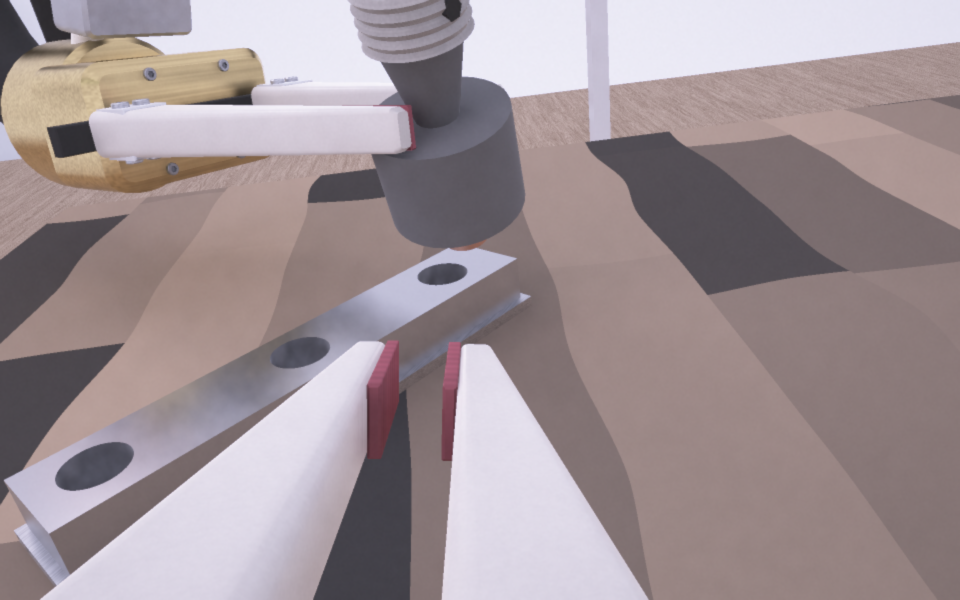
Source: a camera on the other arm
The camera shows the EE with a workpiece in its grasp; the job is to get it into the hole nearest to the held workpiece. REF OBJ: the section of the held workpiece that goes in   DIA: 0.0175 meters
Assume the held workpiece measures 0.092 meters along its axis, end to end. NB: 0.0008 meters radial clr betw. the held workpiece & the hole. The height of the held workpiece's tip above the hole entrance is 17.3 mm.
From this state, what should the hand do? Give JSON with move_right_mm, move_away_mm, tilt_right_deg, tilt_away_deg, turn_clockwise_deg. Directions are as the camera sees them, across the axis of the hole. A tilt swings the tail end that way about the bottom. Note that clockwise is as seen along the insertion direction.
{"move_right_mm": -10.4, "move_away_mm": 7.9, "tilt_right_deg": 5, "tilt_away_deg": 18, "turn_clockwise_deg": 0}

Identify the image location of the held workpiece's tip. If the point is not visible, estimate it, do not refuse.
(466, 235)

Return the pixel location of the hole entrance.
(442, 273)

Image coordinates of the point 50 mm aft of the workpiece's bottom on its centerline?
(436, 112)

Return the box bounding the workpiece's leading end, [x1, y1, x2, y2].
[443, 220, 489, 251]

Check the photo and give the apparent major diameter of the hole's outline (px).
51 px

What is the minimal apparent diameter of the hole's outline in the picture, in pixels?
21 px

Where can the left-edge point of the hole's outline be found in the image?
(417, 277)

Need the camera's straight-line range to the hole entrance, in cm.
27.0 cm

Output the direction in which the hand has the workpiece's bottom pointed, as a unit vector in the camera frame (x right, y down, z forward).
[0.17, 0.69, 0.71]

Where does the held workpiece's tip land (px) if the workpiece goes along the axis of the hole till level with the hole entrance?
(471, 279)

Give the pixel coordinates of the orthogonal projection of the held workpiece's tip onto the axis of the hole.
(436, 230)

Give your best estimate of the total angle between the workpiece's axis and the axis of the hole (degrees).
19°
